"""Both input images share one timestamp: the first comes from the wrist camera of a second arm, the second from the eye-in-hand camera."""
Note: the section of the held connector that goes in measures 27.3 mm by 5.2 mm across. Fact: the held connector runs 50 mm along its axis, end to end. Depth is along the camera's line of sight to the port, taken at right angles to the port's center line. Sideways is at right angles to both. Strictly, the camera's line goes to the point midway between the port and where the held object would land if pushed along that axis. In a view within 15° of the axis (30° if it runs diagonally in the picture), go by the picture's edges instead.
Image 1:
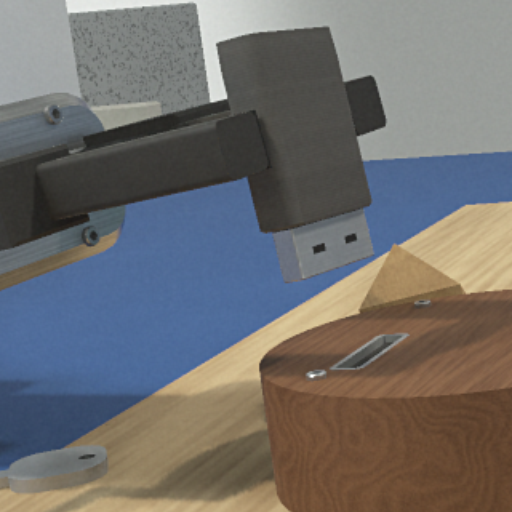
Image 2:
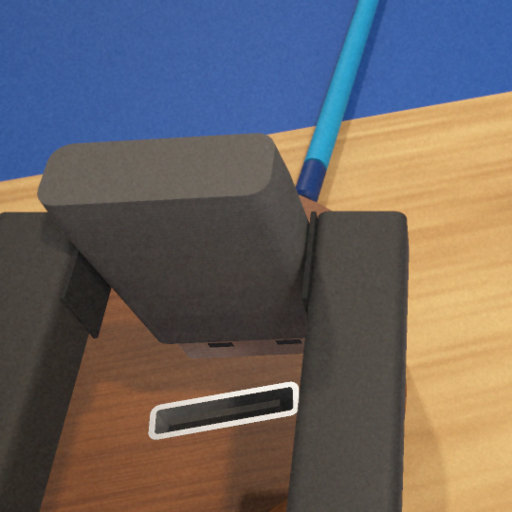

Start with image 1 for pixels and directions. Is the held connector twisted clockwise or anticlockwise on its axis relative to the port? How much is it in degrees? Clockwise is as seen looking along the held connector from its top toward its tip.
10° clockwise
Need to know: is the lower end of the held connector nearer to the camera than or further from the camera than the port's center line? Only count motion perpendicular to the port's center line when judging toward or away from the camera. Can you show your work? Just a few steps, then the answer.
Image 1: tip at (330, 269), port at (370, 351)
Image 2: tip at (264, 342), port at (224, 410)
Let g be the gap along the axis, d the offset away from image 1's camera, and s the offset to the right in image 1
s ≈ -6.2 mm
In image 1 it looks 18.2 mm out along the axis: 0.97 g + 0.23 d = 18.2
In image 2 it looks 11.4 mm across the axis (right is positive): -1.0 d - 0.01 s = 11.4
Solving: g = 21.5 mm, d = -11.3 mm
Answer: nearer
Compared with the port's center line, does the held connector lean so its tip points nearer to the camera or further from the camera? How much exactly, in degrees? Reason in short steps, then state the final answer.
If it were straight, the held connector would be seen about 80° from end-on
It's seen about 86° from end-on
Its top leans 86 - 80 = 6° further from the camera, so its tip points nearer to the camera
Answer: 6° nearer
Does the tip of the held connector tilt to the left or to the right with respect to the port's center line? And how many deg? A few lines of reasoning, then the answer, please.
Tip at (330, 269)
50 mm back along its center line: (274, 35)
If it were straight, that would be at (299, 29)
The difference has a component of 25.8 px to the left
At about 4.91 px/mm, that's 25.8 / 4.91 = 5.3 mm
Its top leans asin(5.3 / 50) = 6° that way, so its tip points to the right
Answer: 6° right
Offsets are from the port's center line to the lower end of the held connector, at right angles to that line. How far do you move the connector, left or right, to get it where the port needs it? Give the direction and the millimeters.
6.2 mm right
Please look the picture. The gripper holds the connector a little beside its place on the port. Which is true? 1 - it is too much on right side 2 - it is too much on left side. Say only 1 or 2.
2
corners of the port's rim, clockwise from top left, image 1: (334, 368), (382, 335), (404, 335), (358, 367)
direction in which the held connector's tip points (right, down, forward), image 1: [0.22, 0.97, 0.08]
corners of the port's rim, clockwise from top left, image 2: (156, 410), (292, 386), (293, 409), (154, 434)
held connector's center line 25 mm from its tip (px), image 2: (220, 271)
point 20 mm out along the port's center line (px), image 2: (195, 355)
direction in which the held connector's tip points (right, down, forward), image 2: [0.07, 0.54, 0.84]
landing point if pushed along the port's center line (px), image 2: (289, 402)
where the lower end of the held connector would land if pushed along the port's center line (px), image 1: (343, 367)
